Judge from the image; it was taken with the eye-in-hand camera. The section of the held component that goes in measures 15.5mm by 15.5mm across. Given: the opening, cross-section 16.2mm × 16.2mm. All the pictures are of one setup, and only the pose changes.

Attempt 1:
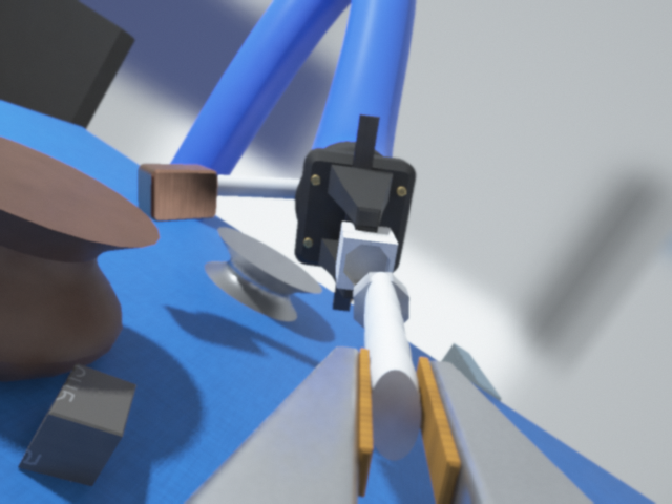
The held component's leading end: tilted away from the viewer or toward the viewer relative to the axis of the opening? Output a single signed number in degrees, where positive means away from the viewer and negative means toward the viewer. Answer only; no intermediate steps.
4
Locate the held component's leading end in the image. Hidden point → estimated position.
(379, 296)
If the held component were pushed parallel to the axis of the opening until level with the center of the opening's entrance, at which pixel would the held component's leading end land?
(371, 264)
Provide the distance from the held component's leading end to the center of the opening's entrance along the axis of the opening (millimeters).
29.1 mm

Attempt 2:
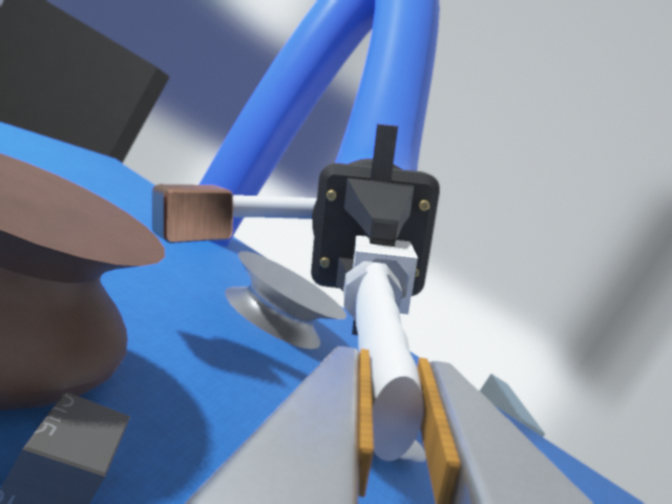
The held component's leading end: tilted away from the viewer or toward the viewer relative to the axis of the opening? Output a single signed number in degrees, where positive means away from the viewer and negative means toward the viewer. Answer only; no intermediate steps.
-4
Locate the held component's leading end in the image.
(370, 286)
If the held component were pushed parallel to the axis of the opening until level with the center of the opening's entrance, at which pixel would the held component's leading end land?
(369, 274)
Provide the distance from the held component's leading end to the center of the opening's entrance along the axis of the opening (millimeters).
11.3 mm
